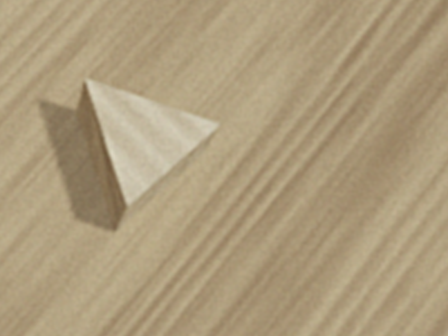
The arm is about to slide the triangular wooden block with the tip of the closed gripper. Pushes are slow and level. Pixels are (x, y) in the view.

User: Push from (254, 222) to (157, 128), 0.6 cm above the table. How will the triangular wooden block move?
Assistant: It slides, and turns counterclockwise by about 45° (seen from above).
